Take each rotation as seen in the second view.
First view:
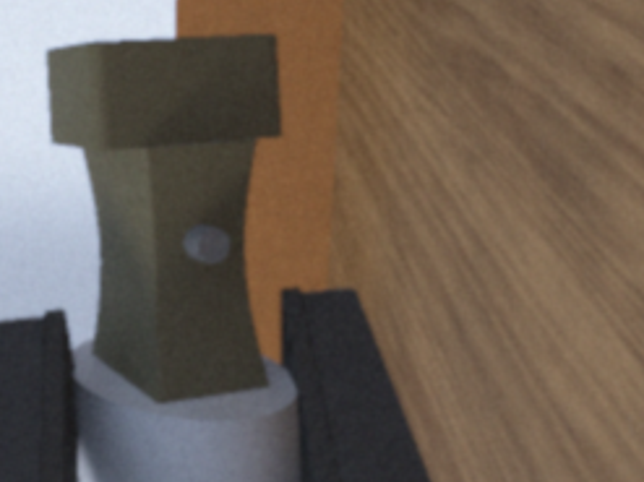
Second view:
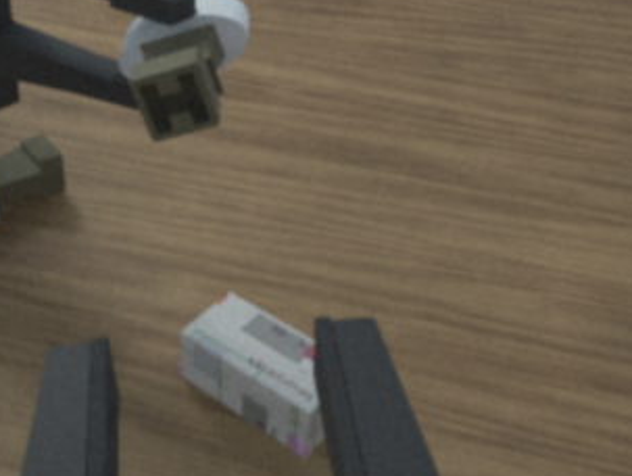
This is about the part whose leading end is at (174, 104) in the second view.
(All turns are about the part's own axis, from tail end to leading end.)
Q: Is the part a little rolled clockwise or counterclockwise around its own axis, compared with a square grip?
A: counterclockwise
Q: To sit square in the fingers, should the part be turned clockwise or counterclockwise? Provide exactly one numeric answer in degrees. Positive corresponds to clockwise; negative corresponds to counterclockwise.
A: 19
